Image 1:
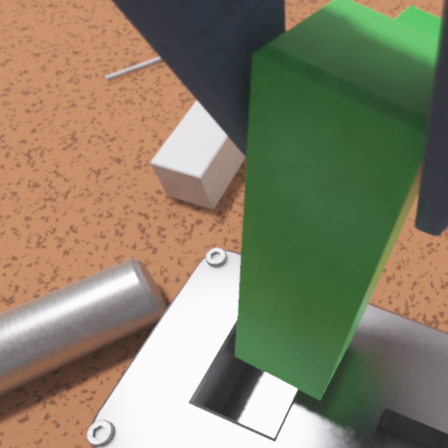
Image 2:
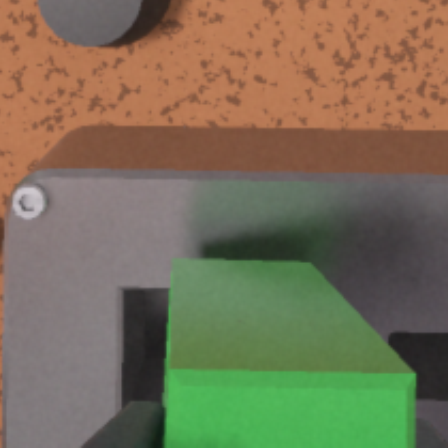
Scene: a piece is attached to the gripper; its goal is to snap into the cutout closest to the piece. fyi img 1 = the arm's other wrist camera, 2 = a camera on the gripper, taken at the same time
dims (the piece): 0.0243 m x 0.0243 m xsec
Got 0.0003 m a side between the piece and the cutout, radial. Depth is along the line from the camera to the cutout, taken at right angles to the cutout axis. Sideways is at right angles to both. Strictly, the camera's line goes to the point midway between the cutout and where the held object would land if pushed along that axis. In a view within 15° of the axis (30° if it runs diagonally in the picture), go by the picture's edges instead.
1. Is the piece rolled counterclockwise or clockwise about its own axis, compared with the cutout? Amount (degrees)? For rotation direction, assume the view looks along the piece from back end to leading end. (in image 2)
Clockwise, 2 deg
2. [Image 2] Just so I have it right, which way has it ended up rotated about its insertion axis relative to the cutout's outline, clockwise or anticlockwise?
Clockwise
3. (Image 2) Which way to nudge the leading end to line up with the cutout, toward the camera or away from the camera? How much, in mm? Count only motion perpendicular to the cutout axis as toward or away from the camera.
Away, 12.2 mm
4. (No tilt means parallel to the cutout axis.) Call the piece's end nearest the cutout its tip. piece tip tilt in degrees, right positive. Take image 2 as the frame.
-5
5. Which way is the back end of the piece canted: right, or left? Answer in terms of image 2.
It's canted right.
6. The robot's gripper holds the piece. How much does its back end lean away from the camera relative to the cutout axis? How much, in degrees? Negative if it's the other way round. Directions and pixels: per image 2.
-15
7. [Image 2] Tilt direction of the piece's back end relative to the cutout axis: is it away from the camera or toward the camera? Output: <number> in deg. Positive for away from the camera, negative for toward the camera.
-15
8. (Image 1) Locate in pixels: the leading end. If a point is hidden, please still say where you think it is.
[299, 343]
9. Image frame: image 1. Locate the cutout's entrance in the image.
[254, 377]
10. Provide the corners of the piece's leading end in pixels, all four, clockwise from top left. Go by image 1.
[283, 296], [351, 331], [317, 396], [241, 356]
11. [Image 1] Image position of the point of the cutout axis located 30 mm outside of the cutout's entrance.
[232, 340]
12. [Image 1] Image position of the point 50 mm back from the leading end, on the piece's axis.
[334, 214]
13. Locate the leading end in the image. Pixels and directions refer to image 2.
[237, 333]
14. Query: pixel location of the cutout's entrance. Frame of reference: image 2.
[188, 361]
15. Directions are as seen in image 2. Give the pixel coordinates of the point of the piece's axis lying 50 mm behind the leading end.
[261, 416]
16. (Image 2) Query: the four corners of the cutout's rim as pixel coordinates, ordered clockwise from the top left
[121, 292], [255, 295], [254, 430], [120, 427]
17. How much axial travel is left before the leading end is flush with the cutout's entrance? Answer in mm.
11.6 mm
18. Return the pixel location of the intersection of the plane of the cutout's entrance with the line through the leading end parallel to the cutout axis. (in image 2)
[241, 305]
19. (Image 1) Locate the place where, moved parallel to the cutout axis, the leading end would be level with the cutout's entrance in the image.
[302, 356]
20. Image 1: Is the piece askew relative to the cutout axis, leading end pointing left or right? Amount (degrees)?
Left, 15 deg
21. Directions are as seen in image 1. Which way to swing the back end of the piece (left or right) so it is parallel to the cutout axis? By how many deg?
Left, 15 deg
